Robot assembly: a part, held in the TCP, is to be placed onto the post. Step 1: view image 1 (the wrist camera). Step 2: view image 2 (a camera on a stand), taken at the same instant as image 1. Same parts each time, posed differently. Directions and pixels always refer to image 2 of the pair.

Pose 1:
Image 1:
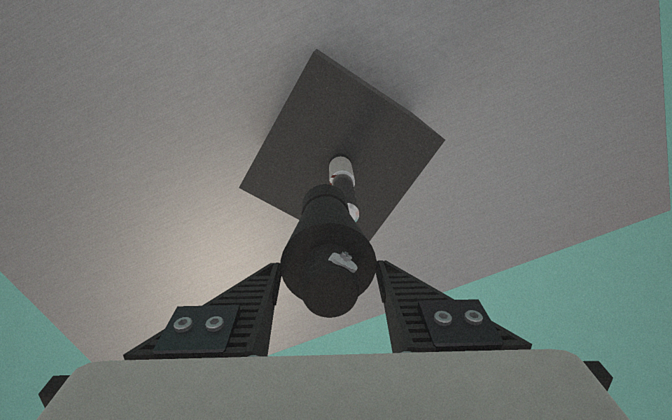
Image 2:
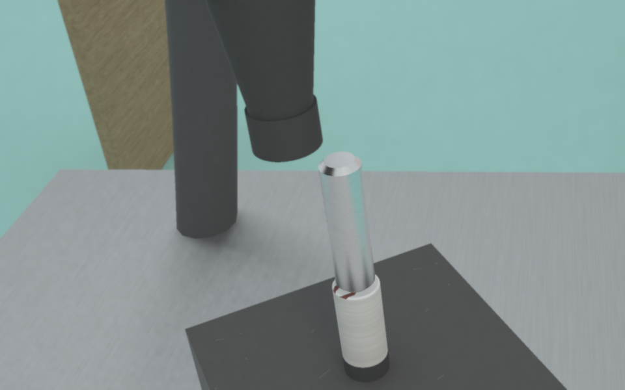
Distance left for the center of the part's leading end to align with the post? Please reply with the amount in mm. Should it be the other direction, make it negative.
-16.1
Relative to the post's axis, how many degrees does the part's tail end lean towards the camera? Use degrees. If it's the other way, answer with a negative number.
-2
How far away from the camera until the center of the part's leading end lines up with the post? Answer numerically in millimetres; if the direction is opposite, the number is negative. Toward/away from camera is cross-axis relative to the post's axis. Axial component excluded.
1.7
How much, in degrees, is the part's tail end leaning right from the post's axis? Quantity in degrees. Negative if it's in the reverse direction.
0
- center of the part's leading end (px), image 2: [287, 145]
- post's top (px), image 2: [339, 159]

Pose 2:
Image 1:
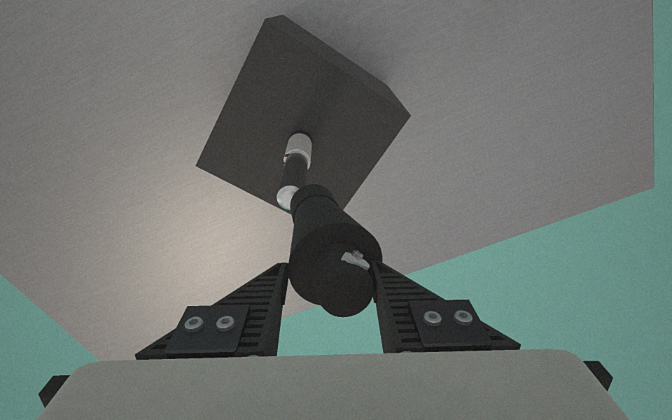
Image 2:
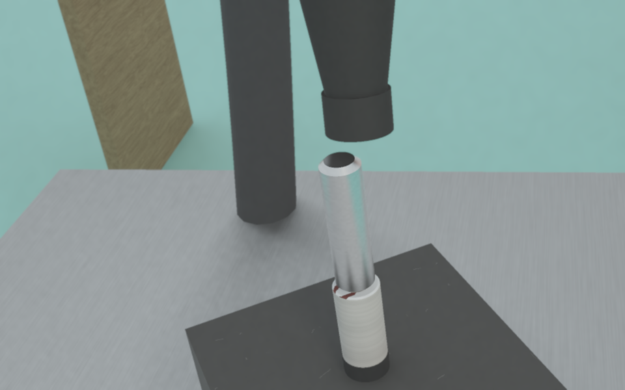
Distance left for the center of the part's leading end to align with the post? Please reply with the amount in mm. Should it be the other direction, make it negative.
8.0
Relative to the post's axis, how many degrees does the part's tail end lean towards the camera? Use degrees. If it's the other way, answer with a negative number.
-11
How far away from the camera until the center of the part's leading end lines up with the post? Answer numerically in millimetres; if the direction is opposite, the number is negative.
-8.7
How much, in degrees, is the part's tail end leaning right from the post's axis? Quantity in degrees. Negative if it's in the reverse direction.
2
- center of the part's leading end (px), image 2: [359, 131]
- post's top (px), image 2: [339, 159]

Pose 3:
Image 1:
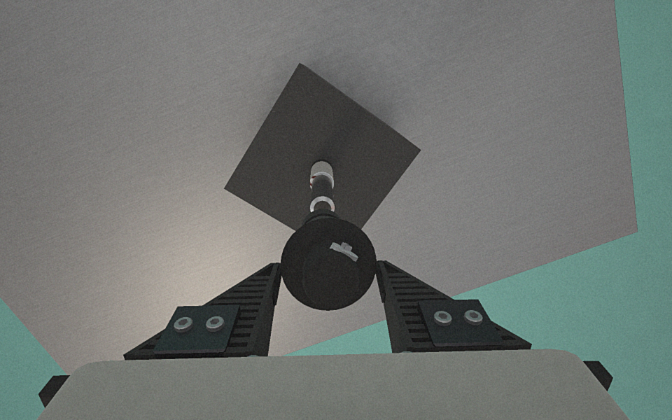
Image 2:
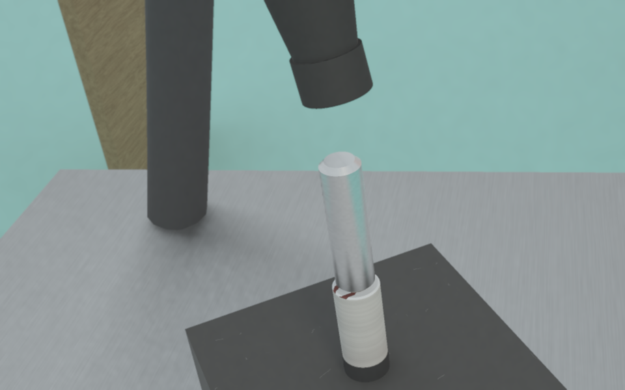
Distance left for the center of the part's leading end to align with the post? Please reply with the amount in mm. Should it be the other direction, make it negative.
2.3
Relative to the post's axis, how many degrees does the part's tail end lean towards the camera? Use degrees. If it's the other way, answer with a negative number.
-8
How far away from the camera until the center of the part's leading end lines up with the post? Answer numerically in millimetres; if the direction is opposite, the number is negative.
1.8
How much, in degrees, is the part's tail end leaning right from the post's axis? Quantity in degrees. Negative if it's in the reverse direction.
-8
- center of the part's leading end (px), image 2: [337, 94]
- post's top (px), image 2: [339, 159]

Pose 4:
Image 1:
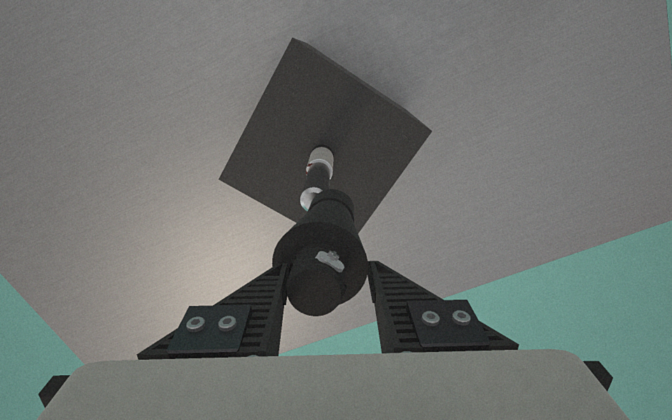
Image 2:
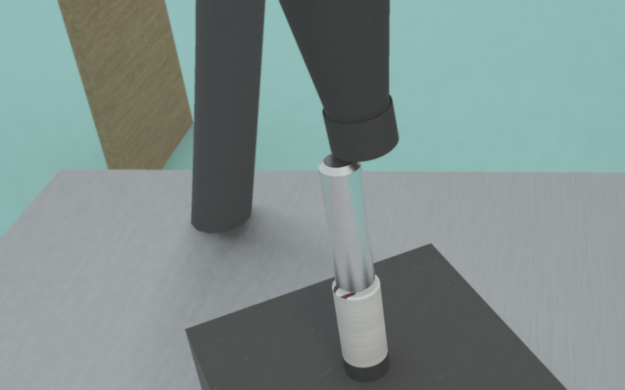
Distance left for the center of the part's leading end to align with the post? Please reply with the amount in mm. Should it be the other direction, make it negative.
9.1
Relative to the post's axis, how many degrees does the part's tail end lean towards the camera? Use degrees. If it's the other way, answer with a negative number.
1
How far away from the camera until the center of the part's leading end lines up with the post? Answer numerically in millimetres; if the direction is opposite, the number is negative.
-5.1
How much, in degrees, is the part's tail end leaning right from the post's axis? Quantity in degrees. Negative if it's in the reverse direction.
-4
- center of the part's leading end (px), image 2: [364, 143]
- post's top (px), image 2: [339, 159]

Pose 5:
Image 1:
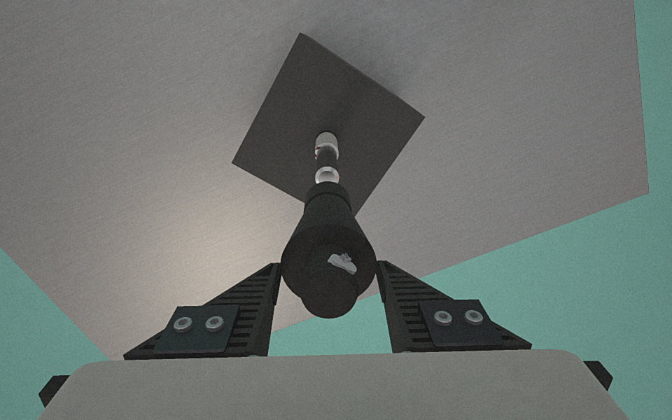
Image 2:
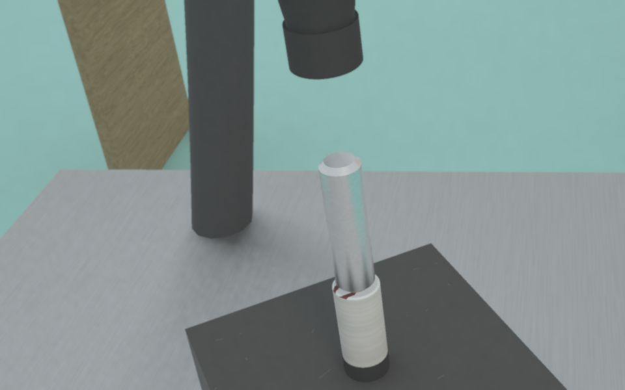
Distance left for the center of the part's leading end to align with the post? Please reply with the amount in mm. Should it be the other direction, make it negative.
0.0
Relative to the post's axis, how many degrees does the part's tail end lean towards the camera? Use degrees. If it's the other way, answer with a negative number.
0
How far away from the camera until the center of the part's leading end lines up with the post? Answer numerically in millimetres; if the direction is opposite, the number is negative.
0.0
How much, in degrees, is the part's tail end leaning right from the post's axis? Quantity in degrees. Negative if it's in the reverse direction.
0
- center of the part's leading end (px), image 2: [326, 63]
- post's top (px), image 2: [339, 159]
